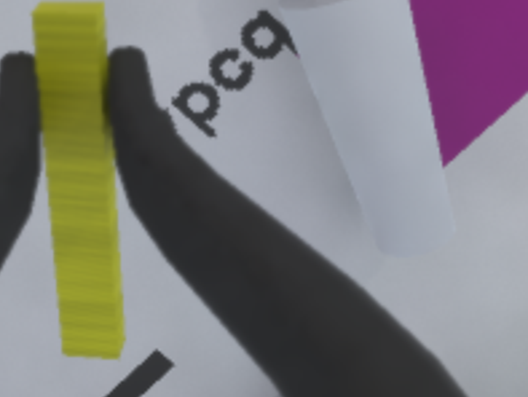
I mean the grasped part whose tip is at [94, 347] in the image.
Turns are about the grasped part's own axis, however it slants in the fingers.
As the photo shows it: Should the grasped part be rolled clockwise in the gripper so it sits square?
no

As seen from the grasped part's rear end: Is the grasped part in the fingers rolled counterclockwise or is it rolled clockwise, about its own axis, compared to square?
clockwise

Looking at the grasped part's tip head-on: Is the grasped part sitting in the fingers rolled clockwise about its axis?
no
